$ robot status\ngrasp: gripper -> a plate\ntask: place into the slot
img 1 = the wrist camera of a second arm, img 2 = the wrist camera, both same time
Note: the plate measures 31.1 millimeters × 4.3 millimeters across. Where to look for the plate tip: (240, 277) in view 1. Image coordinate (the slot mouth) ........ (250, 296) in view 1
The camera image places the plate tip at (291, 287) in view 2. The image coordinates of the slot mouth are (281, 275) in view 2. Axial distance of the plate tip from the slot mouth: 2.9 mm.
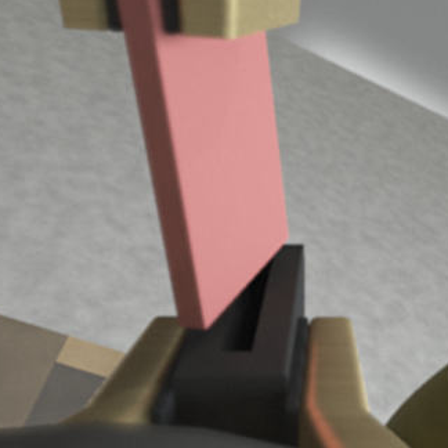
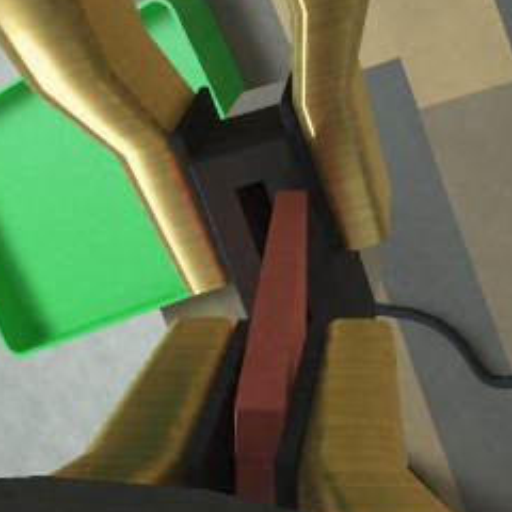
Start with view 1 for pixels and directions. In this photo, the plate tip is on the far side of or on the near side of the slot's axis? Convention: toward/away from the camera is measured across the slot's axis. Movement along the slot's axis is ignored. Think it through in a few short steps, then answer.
View 1: tip at (240, 277), slot at (250, 296)
View 2: tip at (291, 287), slot at (281, 275)
Let g be the gap along the axis, d the offset away from view 1's camera, and s the offset to the right in view 1
s ≈ -1.5 mm
In view 1 it looks 3.2 mm out along the axis: 0.87 g + 0.49 d = 3.2
In view 2 it looks 2.0 mm across the axis (right is positive): 0.7 d - 0.71 s = 2.0
Solving: g = 2.9 mm, d = 1.3 mm
Final answer: Far side

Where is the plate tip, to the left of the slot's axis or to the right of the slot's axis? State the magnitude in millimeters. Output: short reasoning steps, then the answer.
Tip at (240, 277), slot at (250, 296)
Gap along the axis ≈ 2.9 mm
Pushed straight in, it lands at (241, 293)
Its miss has a component of 8.9 px left
Scale that way ≈ 6.11 px/mm
Offset = 8.9 / 6.11 = 1.5 mm
Final answer: Left, 1.5 mm

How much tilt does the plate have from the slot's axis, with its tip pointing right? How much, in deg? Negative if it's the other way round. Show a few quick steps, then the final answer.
Tip at (240, 277)
30 mm back along its center line: (214, 100)
If it were straight, that would be at (232, 100)
The difference has a component of 18.1 px left
At about 6.8 px/mm, that's 18.1 / 6.8 = 2.7 mm
Its rear end leans asin(2.7 / 30) = 5° that way, so its tip points right
Final answer: 5

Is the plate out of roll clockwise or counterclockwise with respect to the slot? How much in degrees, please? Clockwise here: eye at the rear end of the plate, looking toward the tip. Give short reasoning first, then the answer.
Across its tip, its midline runs from (228, 276) to (252, 278)
Matched to the slot, that would run from (227, 278) to (253, 276)
So it's rolled about 18° clockwise
Final answer: Clockwise, 18 degrees

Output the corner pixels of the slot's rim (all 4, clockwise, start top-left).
(249, 255), (274, 255), (252, 351), (219, 351)

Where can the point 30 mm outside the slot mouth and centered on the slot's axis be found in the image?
(243, 121)

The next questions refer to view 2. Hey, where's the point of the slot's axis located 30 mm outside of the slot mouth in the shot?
(249, 372)

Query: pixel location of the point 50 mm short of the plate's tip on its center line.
(271, 473)

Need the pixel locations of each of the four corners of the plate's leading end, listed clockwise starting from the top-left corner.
(276, 190), (305, 190), (306, 379), (278, 379)

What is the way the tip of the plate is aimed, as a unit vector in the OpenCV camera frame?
[-0.11, -0.24, 0.96]

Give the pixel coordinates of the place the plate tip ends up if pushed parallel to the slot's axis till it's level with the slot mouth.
(294, 279)

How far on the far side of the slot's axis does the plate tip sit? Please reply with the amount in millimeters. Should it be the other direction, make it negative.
0.0
